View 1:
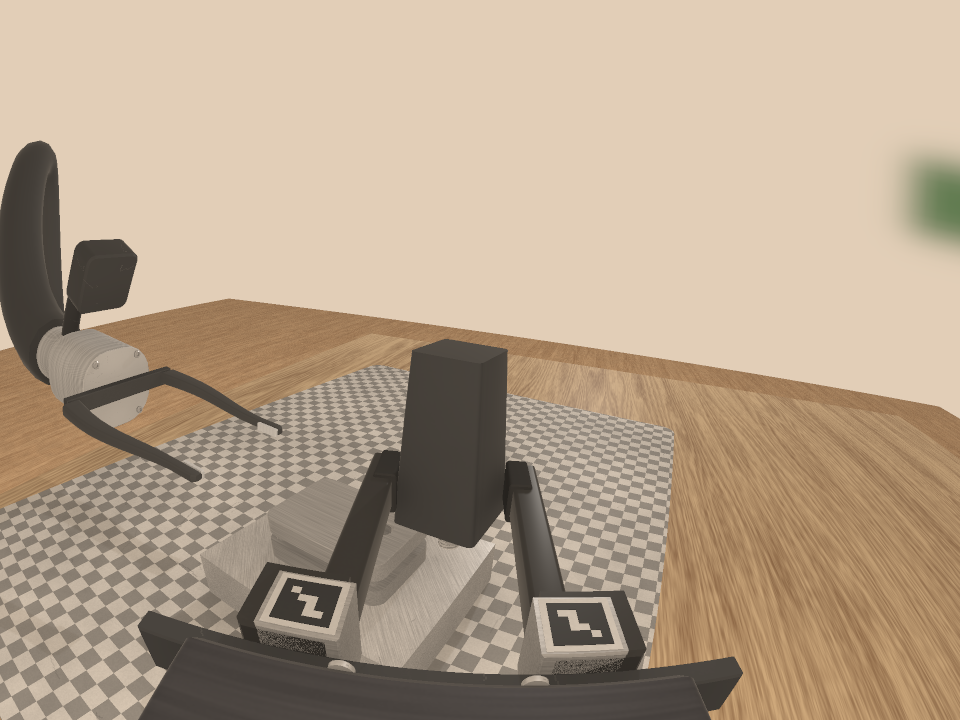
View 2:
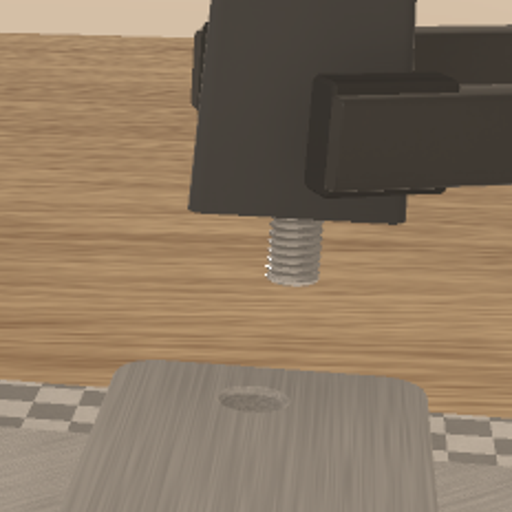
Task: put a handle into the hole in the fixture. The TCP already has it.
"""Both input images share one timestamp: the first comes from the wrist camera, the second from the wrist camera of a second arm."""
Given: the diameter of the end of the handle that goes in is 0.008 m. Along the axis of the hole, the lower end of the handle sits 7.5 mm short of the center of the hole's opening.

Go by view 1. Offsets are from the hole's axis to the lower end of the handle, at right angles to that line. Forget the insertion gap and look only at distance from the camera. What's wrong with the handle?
Too close to the camera.

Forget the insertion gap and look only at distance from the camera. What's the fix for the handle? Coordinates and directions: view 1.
Move it away from the camera.

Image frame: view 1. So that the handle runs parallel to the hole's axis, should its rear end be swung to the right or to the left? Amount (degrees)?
Right, 1°

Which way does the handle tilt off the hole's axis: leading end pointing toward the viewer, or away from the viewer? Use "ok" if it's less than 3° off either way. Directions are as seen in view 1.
ok

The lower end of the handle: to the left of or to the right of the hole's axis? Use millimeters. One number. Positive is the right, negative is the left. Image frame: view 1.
26

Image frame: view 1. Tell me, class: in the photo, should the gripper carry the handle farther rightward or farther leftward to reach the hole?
It should carry it farther leftward.
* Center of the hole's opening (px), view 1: (381, 527)
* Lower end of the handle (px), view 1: (448, 544)
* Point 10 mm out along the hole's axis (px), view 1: (381, 507)
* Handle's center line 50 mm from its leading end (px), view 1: (456, 417)
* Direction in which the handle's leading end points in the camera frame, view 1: [-0.08, 0.97, 0.25]
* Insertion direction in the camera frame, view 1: [-0.09, 0.96, 0.26]
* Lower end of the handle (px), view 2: (292, 278)
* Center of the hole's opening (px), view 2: (252, 398)
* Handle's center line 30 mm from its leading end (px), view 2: (308, 69)
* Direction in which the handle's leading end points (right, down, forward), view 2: [-0.02, 0.88, 0.47]
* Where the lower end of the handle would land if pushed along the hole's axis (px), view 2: (288, 327)
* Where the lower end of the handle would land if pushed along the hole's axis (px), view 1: (447, 559)
